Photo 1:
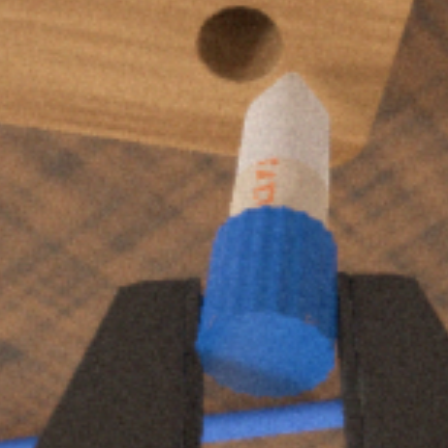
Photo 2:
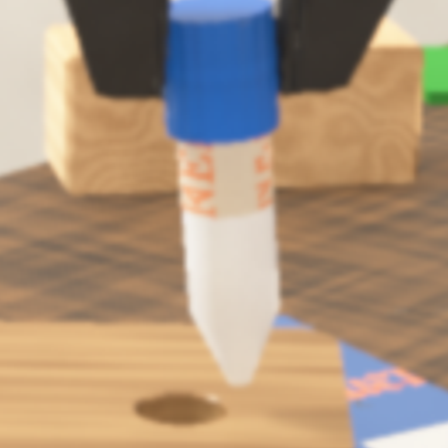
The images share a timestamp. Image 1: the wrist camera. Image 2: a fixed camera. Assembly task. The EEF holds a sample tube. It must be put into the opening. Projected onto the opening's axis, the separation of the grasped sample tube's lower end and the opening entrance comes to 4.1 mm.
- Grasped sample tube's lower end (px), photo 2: (239, 381)
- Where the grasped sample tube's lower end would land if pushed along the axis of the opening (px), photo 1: (290, 64)
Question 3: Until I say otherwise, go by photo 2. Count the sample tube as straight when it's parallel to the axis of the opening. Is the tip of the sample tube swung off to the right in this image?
Yes.
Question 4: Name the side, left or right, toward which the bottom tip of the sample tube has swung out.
right
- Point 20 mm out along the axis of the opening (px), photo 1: (241, 136)
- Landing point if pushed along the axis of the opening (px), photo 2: (238, 413)
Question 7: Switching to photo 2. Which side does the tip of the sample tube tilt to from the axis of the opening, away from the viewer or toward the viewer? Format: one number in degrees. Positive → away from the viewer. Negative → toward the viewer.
2.7
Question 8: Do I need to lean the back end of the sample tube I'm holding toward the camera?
No.
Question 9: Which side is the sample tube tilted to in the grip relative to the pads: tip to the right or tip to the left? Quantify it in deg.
5.5° right
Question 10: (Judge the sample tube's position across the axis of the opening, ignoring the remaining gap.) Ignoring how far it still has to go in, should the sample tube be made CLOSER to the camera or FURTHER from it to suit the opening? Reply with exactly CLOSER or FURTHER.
FURTHER
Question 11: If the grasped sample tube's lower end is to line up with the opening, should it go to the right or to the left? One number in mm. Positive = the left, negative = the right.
7.0
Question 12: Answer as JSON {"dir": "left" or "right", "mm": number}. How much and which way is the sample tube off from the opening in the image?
{"dir": "right", "mm": 7.0}
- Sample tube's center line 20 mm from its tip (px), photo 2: (229, 223)
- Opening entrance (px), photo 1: (240, 46)
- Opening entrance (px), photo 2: (181, 408)
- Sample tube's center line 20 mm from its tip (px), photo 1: (282, 179)
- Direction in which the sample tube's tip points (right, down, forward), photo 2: [0.09, 0.92, 0.39]
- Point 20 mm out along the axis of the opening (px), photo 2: (184, 250)
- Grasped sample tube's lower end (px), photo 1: (292, 81)
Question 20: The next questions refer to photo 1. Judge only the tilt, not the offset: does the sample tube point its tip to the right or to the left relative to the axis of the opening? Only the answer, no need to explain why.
Right
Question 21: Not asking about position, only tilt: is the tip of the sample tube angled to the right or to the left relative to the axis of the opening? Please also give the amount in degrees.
5.5° right
